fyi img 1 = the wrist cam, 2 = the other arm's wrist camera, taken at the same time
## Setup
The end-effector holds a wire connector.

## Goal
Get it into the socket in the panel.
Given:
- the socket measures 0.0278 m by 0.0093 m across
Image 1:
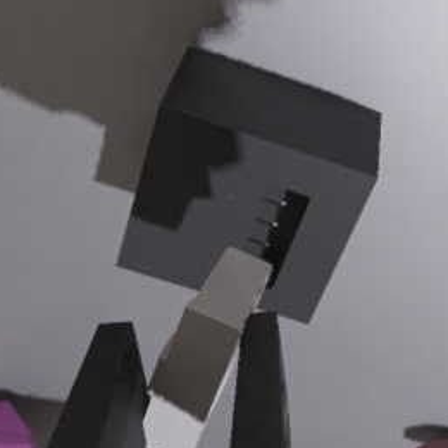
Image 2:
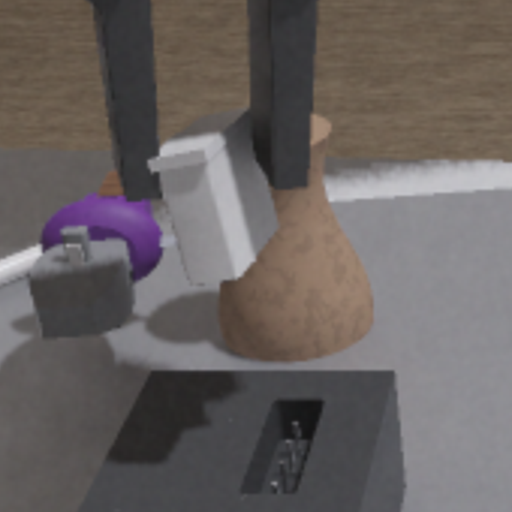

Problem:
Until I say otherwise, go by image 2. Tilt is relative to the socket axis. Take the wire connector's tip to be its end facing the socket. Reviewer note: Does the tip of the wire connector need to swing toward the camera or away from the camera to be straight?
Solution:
The tip needs to swing 11.1° away from the camera.
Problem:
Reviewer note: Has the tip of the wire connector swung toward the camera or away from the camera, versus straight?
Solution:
The tip has swung 11.1° toward the camera.
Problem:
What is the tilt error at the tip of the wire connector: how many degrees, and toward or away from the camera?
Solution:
11.1° toward the camera
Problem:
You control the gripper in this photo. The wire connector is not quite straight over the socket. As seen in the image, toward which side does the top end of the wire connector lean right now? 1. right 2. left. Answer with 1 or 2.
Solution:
2
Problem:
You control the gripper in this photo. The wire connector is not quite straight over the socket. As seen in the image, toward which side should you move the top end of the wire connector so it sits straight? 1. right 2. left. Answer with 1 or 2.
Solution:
1
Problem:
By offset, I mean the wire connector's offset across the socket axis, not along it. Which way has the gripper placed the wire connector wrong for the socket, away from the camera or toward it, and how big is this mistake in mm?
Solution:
Away from the camera, 8 mm.
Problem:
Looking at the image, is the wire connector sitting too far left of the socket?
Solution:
Yes
